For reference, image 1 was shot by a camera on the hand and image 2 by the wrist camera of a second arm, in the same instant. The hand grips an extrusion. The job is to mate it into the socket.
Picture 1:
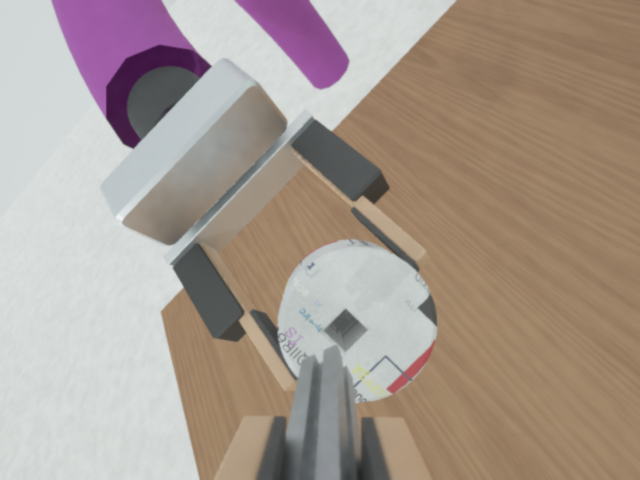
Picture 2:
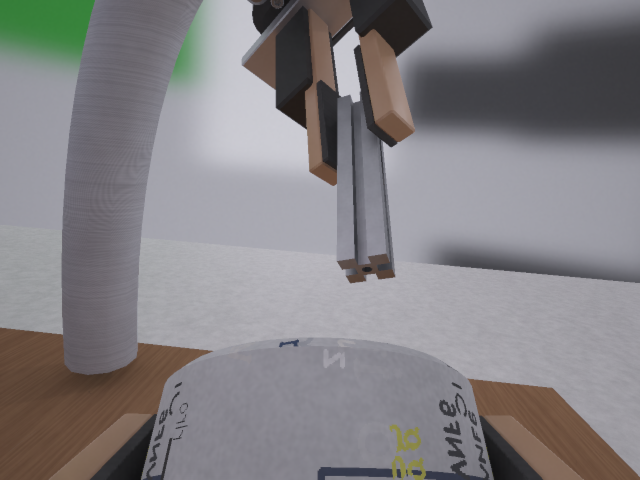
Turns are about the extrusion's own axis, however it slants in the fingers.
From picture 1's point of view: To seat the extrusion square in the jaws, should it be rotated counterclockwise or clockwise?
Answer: Clockwise
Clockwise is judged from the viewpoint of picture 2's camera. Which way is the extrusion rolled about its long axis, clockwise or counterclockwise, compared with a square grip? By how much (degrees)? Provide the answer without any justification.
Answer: 26 deg clockwise
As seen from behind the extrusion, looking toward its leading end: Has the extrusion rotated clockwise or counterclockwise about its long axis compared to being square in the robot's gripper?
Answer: Counterclockwise
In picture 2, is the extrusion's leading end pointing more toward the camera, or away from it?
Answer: Toward
